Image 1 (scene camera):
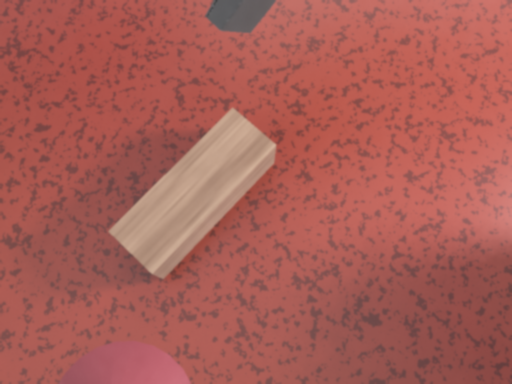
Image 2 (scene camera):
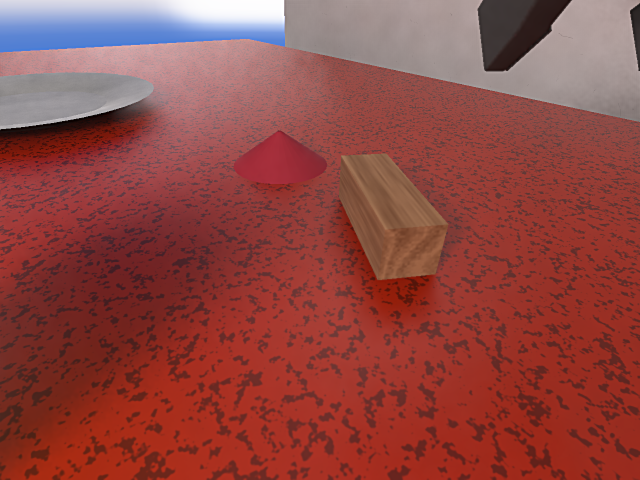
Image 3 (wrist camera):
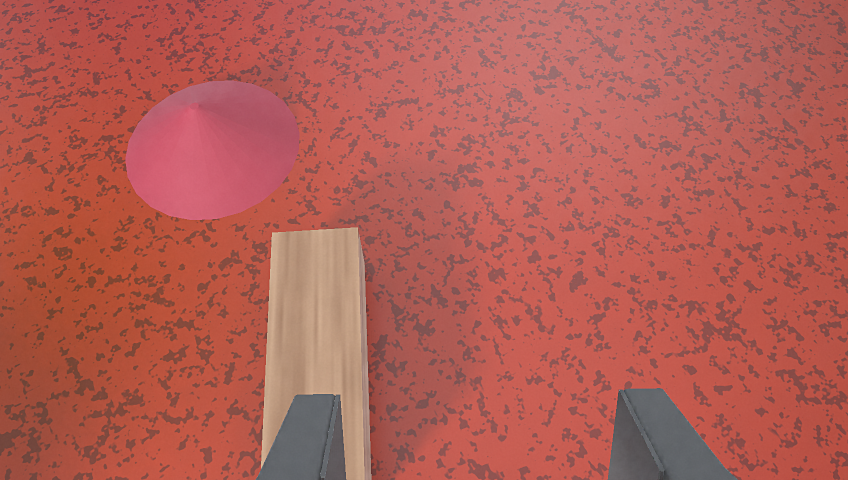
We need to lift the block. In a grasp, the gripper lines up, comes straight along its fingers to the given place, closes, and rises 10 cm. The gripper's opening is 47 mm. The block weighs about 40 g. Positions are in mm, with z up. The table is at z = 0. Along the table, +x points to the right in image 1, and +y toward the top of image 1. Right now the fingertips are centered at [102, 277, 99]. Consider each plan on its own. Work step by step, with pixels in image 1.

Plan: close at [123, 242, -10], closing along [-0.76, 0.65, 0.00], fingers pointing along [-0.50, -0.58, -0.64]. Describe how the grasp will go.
Open fingertips: [210, 138] and [274, 191]
Their height above the table: -10 mm
Way in: a finger hits the table at [319, 155].
Answer: A finger hits the table on the way in.

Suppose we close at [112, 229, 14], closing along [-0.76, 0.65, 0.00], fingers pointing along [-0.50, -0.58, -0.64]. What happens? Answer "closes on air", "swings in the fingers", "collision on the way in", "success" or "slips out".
Open fingertips: [184, 145] and [254, 203]
Their height above the table: 14 mm
Way in: clear.
The fingers overlap it by 30 mm from their tips.
Width at the pads: 28 mm
Once gripped, the pads press on it head-on.
Weight: about 40 g
Center of mass: [197, 194]
The pads can hold that.
Answer: success

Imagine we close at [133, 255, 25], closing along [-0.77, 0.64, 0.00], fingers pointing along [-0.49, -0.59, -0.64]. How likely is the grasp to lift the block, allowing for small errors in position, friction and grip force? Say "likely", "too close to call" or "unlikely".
Open fingertips: [223, 88] and [296, 145]
Their height above the table: 25 mm
Way in: clear.
Between the pads: nothing. They close 3 mm short of it.
Answer: unlikely

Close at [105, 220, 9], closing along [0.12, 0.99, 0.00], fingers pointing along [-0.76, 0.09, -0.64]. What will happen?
Open fingertips: [197, 238] and [210, 149]
Their height above the table: 9 mm
Way in: a finger hits the block at [274, 143].
Answer: A finger hits the block on the way in.
